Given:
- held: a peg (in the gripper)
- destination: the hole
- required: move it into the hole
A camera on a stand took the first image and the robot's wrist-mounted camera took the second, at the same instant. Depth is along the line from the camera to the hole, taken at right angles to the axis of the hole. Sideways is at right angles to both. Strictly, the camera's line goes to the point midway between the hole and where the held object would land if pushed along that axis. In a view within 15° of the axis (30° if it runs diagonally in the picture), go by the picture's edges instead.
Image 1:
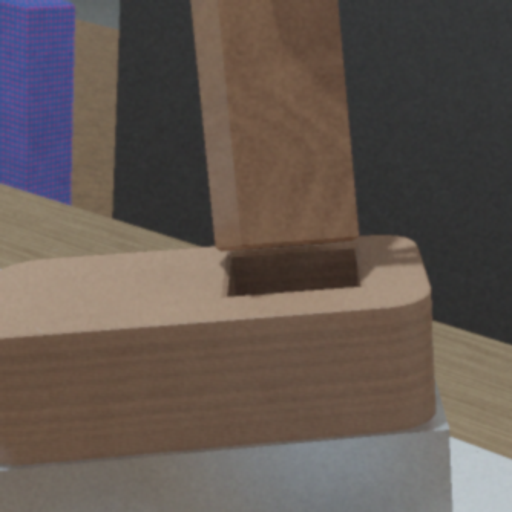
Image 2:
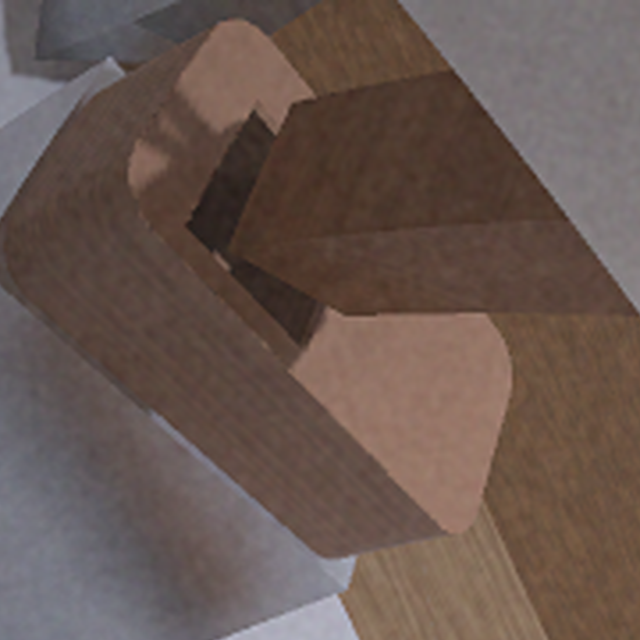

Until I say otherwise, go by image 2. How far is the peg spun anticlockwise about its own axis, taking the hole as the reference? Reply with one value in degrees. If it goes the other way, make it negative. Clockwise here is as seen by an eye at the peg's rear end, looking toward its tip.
16
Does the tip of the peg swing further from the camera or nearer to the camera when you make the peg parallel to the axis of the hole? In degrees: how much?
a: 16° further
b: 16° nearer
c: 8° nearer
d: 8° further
b
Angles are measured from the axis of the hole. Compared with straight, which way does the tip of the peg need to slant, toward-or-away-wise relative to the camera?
Toward the camera
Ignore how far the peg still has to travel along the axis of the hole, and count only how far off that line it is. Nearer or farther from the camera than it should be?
farther
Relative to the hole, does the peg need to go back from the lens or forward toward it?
Forward toward the lens, 1.7 mm.
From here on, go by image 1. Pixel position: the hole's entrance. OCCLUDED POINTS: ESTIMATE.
x=293, y=268
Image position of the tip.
x=286, y=246
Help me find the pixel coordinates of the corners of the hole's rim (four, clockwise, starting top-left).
x=230, y=253, x=354, y=244, x=361, y=285, x=225, y=296
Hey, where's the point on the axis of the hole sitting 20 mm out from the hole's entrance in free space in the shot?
x=285, y=185
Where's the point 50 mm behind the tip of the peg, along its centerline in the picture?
x=264, y=24
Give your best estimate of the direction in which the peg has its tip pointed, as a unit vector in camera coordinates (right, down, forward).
[0.08, 0.99, 0.10]
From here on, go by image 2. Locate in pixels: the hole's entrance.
x=279, y=223
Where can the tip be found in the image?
x=314, y=211
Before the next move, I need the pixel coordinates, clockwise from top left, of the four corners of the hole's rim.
x=257, y=106, x=356, y=224, x=304, y=344, x=190, y=224
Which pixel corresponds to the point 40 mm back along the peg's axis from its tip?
x=501, y=191
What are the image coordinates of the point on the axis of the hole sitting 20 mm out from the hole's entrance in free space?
x=379, y=184
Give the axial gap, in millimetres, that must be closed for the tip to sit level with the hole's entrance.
6.0 mm
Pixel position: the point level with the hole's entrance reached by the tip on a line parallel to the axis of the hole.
x=286, y=222
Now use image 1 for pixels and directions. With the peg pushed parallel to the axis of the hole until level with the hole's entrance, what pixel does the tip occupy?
x=288, y=271
